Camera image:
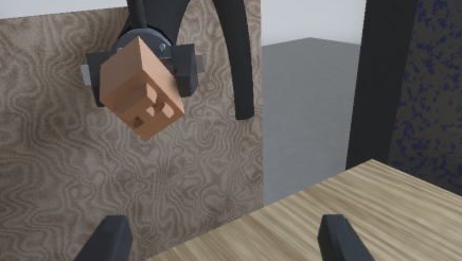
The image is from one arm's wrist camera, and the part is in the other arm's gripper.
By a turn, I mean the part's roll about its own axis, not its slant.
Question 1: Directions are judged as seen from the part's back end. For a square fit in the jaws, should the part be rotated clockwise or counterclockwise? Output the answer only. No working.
counterclockwise
